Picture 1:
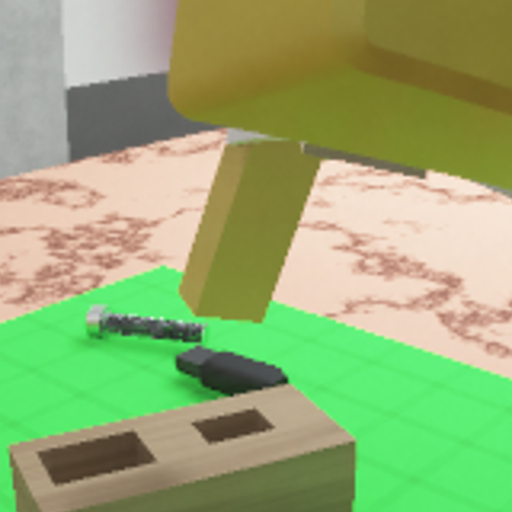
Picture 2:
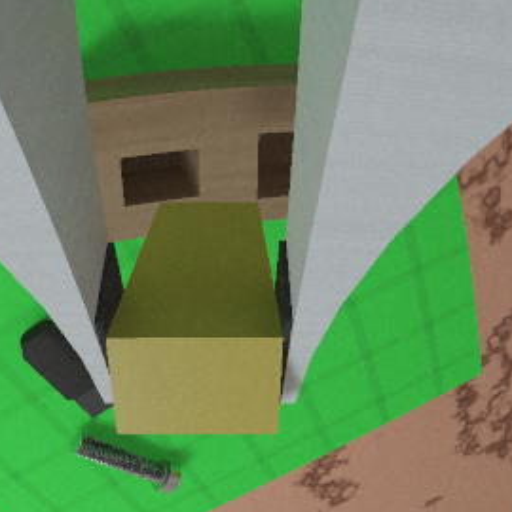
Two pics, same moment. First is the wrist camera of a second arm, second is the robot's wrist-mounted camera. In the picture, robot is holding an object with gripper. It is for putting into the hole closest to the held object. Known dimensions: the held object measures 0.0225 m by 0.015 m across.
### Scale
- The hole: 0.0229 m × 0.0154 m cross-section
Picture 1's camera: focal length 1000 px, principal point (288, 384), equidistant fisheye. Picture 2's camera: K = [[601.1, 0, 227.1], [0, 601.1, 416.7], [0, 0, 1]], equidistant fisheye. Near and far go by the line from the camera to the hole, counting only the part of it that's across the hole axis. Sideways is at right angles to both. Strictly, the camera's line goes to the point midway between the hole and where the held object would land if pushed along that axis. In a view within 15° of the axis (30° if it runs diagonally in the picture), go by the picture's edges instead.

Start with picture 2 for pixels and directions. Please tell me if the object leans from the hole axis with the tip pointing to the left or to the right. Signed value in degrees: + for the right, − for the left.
10

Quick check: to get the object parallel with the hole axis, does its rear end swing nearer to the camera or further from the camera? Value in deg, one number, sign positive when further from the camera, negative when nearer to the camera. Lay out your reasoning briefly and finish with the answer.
Tip at (209, 232)
50 mm back along its center line: (200, 324)
If it were straight, that would be at (281, 360)
The difference has a component of 59.8 px nearer to the camera
At about 4.61 px/mm, that's 59.8 / 4.61 = 13.0 mm
Its rear end leans asin(13.0 / 50) = 15° that way, so its tip points further from the camera
Final answer: 15

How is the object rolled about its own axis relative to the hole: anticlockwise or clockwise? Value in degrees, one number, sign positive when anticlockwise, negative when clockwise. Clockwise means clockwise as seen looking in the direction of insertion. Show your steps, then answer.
Across its tip, its midline runs from (161, 233) to (257, 232)
Matched to the hole, that would run from (161, 234) to (257, 231)
So it's rolled about 2° clockwise
Final answer: -2
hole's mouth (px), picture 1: (233, 425)
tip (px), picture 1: (219, 307)
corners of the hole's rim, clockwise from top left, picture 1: (190, 422), (255, 408), (276, 428), (209, 444)
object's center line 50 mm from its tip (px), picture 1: (273, 151)
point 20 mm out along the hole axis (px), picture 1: (232, 368)
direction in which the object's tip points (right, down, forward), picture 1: [-0.32, 0.84, 0.44]
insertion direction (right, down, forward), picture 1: [-0.01, 0.90, 0.44]
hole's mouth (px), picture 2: (161, 177)
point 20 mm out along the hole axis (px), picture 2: (174, 203)
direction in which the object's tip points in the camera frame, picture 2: [0.00, -0.57, 0.82]
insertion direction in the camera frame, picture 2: [-0.27, -0.67, 0.69]
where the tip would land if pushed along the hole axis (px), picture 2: (175, 173)
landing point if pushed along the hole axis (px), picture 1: (222, 429)

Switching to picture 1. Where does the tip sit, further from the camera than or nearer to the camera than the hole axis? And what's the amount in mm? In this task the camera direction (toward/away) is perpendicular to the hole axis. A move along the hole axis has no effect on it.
nearer, 2.4 mm

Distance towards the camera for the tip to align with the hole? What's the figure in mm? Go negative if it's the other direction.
-2.4
